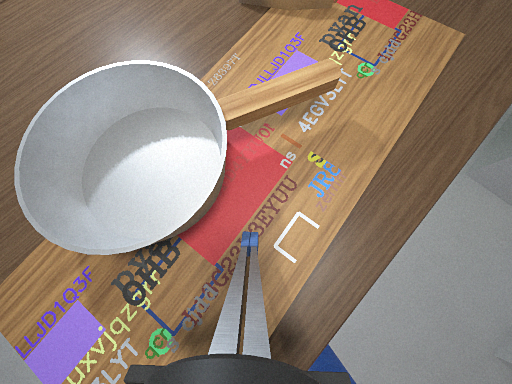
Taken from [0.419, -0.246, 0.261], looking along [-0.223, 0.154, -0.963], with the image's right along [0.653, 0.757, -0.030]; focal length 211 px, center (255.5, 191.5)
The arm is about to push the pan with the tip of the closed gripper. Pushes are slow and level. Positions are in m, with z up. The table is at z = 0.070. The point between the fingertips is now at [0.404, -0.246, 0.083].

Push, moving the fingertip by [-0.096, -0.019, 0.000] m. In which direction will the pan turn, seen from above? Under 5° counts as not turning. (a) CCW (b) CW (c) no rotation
c

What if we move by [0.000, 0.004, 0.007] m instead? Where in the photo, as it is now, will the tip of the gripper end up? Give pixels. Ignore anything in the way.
[253, 233]
